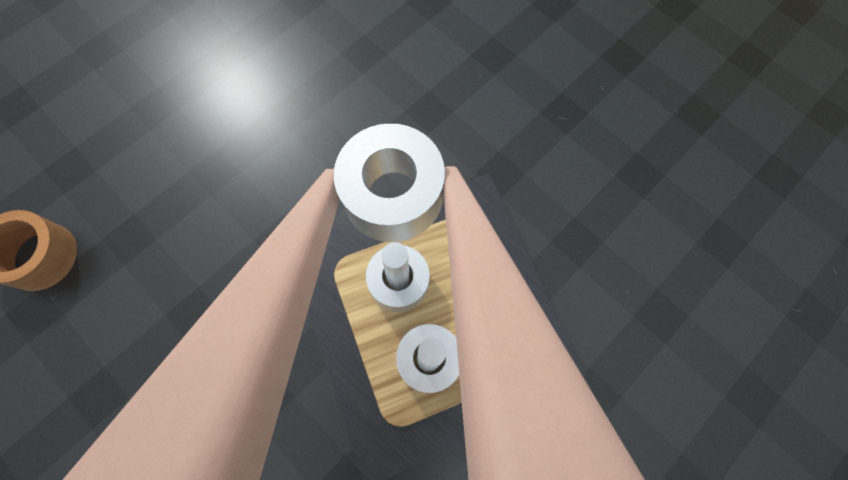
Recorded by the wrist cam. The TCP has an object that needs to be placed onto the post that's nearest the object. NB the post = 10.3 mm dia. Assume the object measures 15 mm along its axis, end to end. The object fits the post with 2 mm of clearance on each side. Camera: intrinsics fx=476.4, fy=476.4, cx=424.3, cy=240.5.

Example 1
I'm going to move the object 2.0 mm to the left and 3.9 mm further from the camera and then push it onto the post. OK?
Not yet. That move goes the wrong way. Shift the object 2.0 mm to the left and 3.9 mm nearer to the camera. Then push it straight on.

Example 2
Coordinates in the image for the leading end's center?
(393, 195)

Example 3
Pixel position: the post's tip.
(394, 255)

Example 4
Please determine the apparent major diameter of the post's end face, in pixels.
27

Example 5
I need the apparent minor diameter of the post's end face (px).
26

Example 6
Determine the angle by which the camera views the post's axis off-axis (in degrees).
15.9

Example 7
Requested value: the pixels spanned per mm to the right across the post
2.6

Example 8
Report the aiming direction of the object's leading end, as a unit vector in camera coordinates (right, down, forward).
[0.01, 0.30, 0.95]

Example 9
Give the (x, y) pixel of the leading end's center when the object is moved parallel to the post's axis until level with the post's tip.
(398, 244)

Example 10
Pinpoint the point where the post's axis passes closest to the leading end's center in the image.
(388, 208)

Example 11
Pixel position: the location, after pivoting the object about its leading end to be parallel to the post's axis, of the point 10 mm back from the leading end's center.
(391, 180)

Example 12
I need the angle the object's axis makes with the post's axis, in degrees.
1.6

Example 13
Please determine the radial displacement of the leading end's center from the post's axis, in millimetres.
4.4
